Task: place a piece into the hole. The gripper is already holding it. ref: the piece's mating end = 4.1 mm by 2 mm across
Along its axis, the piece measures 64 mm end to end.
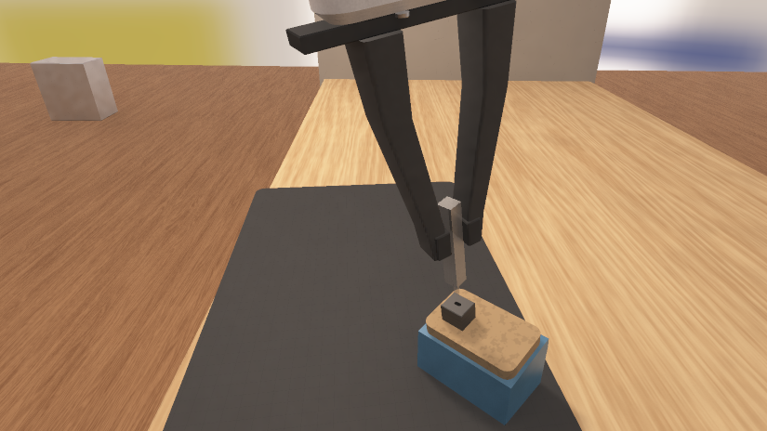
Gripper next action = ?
It's lined up and straight, so push it straight in.

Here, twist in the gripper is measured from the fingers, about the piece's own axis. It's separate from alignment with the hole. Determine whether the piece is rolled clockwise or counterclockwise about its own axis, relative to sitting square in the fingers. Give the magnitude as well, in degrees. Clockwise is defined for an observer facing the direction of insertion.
Hard to tell from this view: probably between 16.0° clockwise and 29.0° counterclockwise. A closer look or another angle would help.

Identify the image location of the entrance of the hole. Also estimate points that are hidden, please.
(457, 303)

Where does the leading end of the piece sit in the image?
(456, 291)

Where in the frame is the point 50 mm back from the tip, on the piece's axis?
(450, 224)

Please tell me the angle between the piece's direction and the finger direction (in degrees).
0.2°

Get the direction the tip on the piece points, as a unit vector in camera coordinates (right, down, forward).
[0.10, 0.79, 0.61]

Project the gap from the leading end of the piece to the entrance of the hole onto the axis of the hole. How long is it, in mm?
10.0 mm

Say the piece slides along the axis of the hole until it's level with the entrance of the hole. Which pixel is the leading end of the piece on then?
(457, 303)

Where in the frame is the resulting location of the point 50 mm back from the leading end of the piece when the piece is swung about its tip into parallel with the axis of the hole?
(450, 224)

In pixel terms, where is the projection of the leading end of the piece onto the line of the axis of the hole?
(456, 292)
